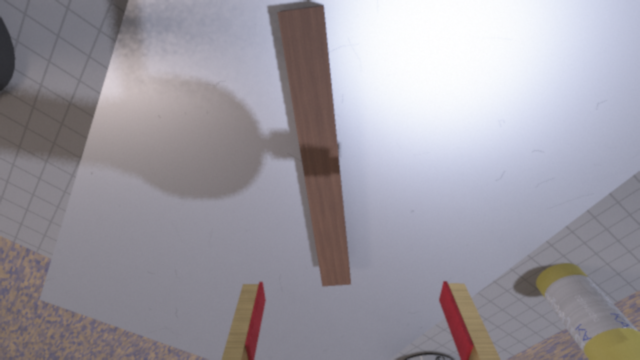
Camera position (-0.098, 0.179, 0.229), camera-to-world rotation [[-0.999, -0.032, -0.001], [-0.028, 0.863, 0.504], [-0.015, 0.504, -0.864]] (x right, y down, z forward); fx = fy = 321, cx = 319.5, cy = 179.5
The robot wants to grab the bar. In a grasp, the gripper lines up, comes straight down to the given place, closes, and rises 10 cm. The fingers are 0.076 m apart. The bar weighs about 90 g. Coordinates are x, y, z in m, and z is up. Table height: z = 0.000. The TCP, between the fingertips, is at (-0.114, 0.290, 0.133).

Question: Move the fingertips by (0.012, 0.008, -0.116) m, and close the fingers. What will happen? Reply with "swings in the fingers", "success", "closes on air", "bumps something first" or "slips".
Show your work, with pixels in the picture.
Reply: Open fingertips: (274, 175) and (374, 174)
Their height above the table: 0.016 m
Way in: clear.
The fingers overlap it by 0.009 m from their tips.
Width at the pads: 0.026 m
Once gripped, the pads press on it about 5° from head-on.
Weight: about 90 g
Center of mass: (323, 171), 0.002 m horizontally from the middle of where it's gripped
The pads can hold that.
Answer: success

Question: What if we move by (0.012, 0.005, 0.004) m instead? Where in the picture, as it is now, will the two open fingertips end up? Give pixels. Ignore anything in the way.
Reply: (235, 304) and (412, 304)

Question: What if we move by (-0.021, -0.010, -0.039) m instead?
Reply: (315, 218) and (461, 217)

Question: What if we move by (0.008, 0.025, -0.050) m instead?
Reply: (267, 252) and (392, 251)

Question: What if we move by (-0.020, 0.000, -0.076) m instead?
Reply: (314, 196) and (434, 195)

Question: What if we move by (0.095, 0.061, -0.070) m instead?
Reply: (153, 267) and (258, 266)

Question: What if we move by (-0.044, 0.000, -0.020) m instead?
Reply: (360, 260) and (517, 259)

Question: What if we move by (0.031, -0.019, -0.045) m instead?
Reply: (217, 194) and (361, 192)

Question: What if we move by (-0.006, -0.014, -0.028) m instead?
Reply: (285, 224) and (442, 223)
